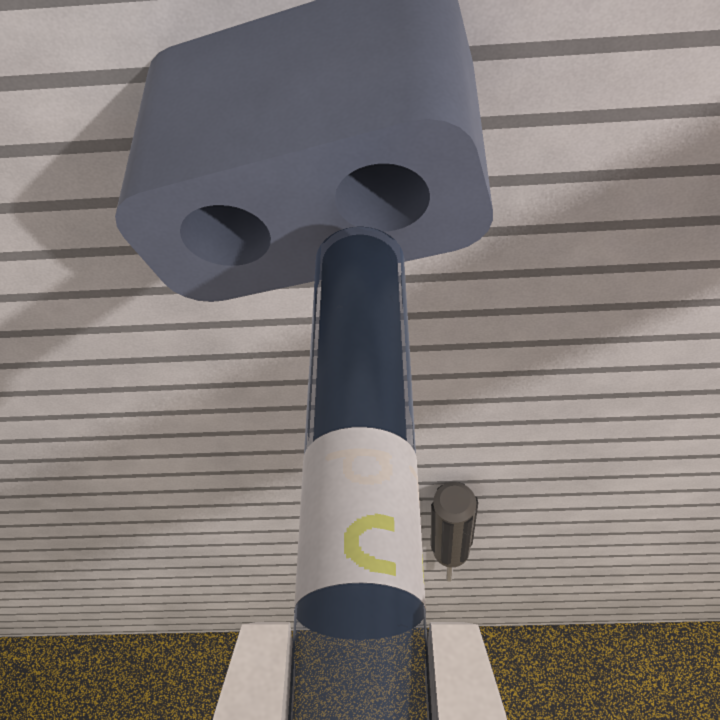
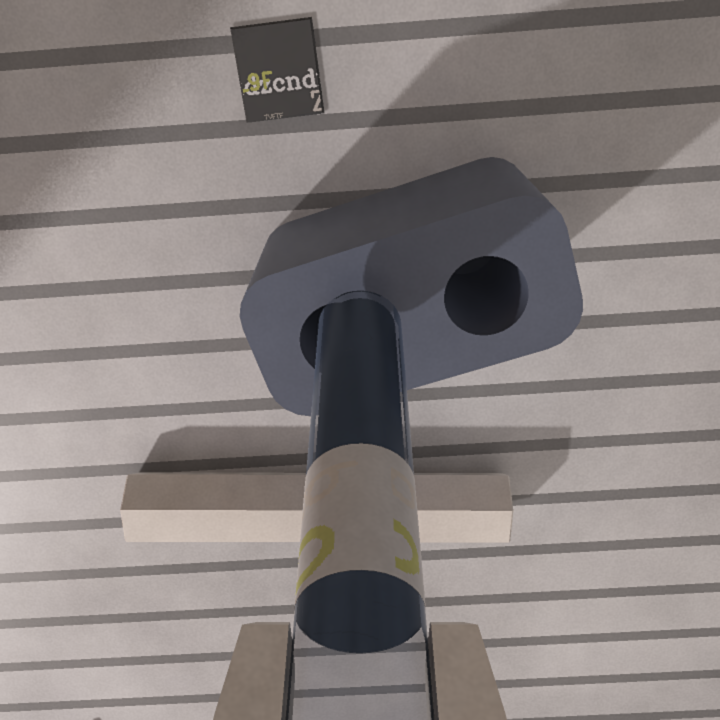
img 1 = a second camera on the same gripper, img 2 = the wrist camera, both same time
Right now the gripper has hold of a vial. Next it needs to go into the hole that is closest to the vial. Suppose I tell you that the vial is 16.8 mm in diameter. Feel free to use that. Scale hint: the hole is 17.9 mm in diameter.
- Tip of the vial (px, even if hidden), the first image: (360, 258)
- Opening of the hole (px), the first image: (382, 199)
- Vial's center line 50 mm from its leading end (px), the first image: (360, 480)
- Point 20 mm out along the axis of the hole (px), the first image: (384, 283)
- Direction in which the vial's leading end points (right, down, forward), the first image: [0.00, -0.74, 0.68]
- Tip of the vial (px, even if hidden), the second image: (359, 324)
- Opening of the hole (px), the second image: (340, 340)
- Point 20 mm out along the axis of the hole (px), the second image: (337, 381)
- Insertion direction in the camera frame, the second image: [0.00, -0.42, 0.91]
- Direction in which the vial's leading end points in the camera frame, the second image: [0.00, -0.57, 0.82]
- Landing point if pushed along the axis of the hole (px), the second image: (360, 309)
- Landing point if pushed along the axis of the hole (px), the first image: (359, 226)
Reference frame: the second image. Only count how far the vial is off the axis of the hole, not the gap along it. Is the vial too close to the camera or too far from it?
Too close
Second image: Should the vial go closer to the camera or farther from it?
Farther
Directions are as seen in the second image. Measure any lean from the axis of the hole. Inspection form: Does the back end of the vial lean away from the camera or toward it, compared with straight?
The back end leans 10° away from the camera.
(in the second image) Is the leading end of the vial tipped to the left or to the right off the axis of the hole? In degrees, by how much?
Left, 1°
